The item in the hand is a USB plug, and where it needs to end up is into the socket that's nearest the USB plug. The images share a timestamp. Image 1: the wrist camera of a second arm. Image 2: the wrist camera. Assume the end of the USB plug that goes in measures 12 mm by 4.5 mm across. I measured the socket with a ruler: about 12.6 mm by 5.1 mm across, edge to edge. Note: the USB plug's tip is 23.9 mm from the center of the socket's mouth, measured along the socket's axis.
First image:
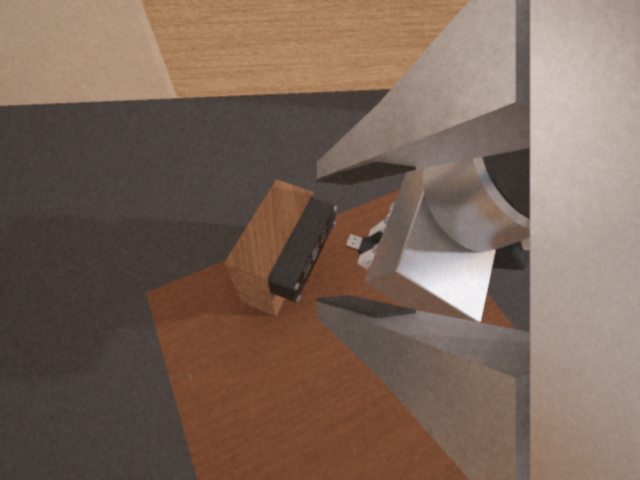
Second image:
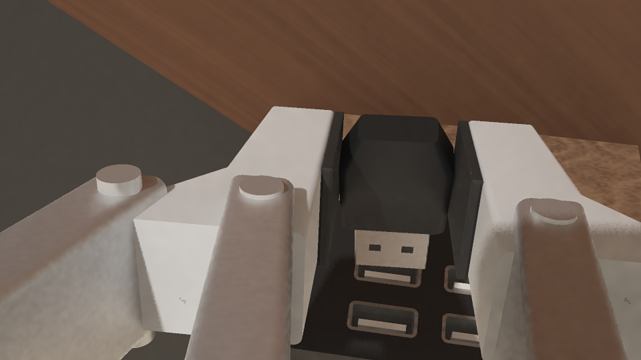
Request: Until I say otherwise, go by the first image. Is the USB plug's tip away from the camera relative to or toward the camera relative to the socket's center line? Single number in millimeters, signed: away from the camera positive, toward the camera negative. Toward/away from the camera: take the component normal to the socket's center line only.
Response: 0
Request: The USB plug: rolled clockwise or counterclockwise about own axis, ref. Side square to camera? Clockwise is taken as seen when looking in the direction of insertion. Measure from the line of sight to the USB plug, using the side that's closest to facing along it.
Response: clockwise
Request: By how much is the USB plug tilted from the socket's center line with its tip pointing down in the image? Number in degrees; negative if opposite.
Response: +1
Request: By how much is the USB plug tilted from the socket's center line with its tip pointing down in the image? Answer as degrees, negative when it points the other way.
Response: +1
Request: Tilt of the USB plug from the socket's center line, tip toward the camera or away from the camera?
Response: toward
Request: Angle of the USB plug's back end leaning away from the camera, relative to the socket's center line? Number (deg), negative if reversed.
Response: +3
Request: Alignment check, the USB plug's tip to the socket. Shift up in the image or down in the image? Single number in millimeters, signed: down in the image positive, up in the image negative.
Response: 0
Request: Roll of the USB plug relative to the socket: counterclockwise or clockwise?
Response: counterclockwise
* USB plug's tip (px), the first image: [347, 240]
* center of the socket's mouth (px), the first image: [323, 232]
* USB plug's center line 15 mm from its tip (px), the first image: [363, 245]
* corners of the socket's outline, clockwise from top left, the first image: [326, 225], [326, 228], [320, 238], [321, 236]
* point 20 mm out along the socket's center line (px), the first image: [343, 239]
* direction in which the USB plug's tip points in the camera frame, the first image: [-0.94, -0.31, 0.15]
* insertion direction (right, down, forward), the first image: [-0.92, -0.33, 0.20]
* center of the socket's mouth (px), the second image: [382, 318]
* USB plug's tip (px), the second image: [390, 256]
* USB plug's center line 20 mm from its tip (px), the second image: [394, 182]
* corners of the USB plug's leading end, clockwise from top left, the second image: [356, 243], [425, 247], [425, 269], [354, 265]
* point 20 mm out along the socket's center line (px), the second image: [389, 268]
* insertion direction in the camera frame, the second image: [0.01, 0.61, 0.79]
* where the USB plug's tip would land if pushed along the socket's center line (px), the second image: [381, 318]
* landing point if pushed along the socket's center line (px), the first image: [323, 232]
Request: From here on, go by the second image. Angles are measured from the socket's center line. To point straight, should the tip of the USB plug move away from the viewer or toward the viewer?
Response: away
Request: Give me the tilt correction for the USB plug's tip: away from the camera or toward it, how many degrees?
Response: Away from the camera, 2°
